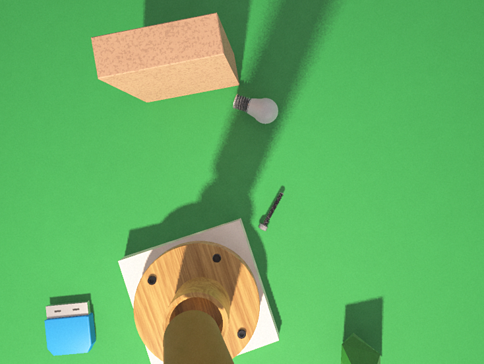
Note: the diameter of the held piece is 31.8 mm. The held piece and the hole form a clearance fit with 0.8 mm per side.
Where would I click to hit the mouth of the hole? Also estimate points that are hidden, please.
[195, 325]
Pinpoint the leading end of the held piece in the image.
[191, 339]
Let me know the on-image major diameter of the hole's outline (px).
55 px
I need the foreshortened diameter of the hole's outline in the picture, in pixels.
54 px
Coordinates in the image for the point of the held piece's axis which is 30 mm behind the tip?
[196, 359]
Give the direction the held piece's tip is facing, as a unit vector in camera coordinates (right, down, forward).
[-0.23, 0.08, 0.97]
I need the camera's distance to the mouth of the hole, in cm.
27.6 cm
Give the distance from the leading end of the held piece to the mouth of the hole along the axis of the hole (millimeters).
22 mm
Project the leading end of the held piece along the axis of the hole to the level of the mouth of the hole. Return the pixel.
[195, 325]
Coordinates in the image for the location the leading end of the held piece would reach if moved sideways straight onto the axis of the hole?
[191, 339]
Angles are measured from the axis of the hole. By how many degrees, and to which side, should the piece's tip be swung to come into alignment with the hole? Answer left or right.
9 degrees, right
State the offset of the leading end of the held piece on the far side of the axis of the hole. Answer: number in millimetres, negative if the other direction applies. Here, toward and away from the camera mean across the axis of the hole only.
0
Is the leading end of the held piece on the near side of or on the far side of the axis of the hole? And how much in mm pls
0 mm
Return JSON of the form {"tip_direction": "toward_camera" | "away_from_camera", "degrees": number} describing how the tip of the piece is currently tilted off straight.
{"tip_direction": "away_from_camera", "degrees": 5}
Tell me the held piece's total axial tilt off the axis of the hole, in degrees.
11°
